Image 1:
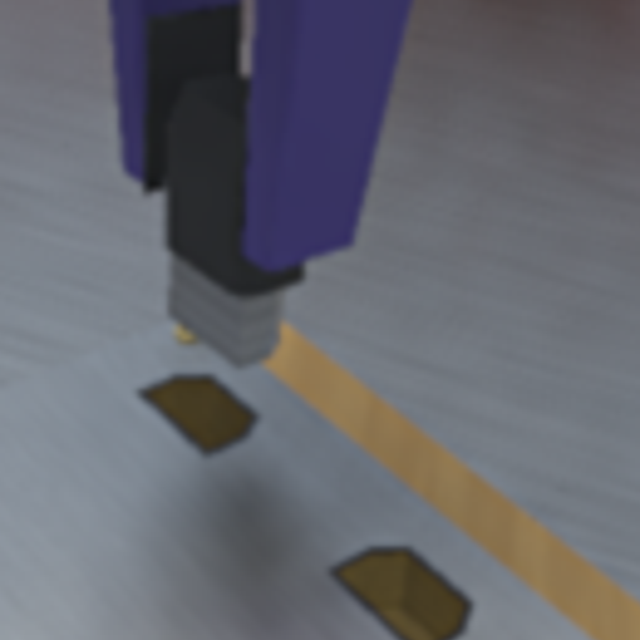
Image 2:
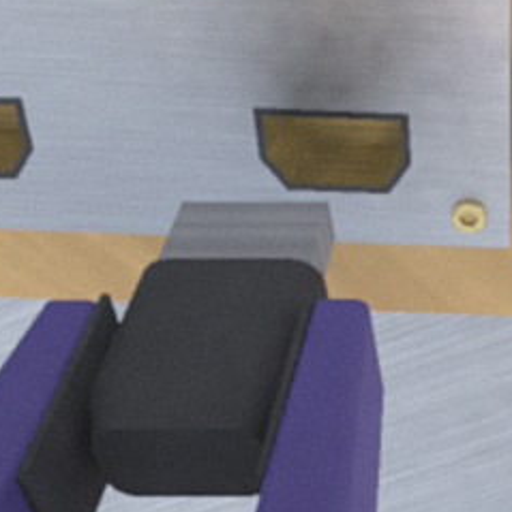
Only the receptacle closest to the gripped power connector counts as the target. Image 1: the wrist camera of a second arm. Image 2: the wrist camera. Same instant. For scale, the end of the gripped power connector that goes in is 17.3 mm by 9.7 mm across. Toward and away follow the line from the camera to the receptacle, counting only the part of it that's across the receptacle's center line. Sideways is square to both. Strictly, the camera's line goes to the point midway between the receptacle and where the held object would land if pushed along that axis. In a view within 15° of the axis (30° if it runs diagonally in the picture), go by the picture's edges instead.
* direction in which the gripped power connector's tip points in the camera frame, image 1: [-0.11, 0.79, 0.60]
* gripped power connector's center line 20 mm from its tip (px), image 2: x=222, y=348
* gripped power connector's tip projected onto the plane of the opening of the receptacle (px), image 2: x=294, y=161
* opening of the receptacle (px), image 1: x=203, y=409
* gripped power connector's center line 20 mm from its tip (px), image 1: x=237, y=210
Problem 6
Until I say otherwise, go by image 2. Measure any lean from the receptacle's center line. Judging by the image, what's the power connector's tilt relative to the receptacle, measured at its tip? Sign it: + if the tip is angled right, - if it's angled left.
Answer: -4°
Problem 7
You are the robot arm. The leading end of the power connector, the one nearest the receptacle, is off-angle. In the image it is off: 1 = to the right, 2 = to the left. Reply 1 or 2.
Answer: 2
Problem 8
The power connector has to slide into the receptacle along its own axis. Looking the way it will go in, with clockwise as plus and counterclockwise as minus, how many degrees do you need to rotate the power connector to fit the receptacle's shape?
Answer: +2°
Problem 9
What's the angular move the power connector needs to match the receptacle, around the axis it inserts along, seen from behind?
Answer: 2 degrees clockwise
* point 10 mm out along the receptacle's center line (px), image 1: x=200, y=358
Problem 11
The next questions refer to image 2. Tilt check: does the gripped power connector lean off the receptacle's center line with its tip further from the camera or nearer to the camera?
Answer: nearer
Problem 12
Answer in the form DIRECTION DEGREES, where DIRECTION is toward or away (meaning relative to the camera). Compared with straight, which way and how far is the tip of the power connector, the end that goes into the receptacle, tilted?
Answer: toward 6
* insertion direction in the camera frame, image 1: [-0.03, 0.74, 0.67]
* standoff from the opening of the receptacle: 16.7 mm
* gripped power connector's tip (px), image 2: x=263, y=230
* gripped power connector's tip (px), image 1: x=228, y=334
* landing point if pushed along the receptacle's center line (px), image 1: x=231, y=422
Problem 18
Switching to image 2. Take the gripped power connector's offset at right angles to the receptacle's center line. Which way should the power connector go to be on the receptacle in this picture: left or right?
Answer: right
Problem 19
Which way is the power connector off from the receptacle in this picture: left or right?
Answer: left
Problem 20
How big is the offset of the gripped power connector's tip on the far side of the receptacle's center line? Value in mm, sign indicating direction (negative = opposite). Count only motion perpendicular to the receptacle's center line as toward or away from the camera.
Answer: 3.8
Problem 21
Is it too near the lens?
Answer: No
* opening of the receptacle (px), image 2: x=334, y=152
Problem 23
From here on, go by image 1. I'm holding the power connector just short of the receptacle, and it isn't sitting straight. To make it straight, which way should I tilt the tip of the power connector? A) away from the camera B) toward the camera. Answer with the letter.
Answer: A
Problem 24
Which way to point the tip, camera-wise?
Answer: Away from the camera.
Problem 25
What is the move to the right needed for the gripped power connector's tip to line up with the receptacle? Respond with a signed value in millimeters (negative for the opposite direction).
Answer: -4.4
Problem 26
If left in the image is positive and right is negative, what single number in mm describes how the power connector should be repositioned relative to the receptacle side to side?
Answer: +4.4 mm
